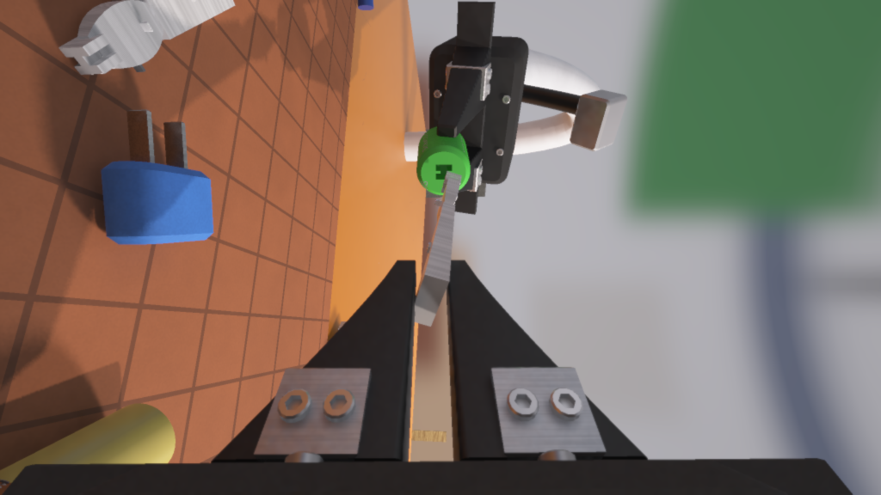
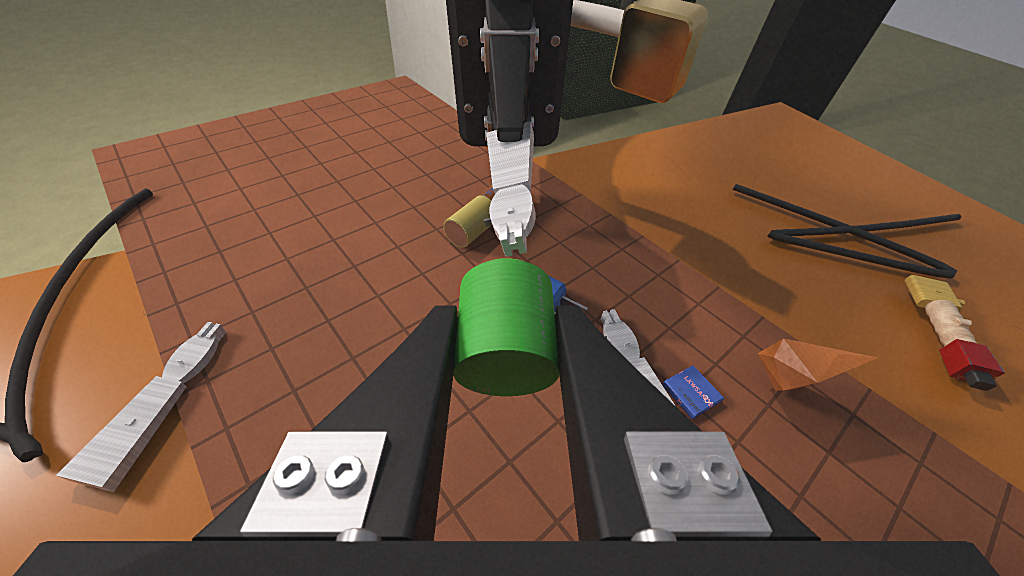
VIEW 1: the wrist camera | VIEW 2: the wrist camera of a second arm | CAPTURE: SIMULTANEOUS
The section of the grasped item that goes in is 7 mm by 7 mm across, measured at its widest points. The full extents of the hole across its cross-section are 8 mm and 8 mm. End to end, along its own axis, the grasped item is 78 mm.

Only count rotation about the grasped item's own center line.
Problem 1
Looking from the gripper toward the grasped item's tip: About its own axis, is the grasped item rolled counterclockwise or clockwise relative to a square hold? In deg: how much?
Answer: 15 degrees clockwise

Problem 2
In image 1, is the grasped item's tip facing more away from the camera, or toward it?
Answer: Away
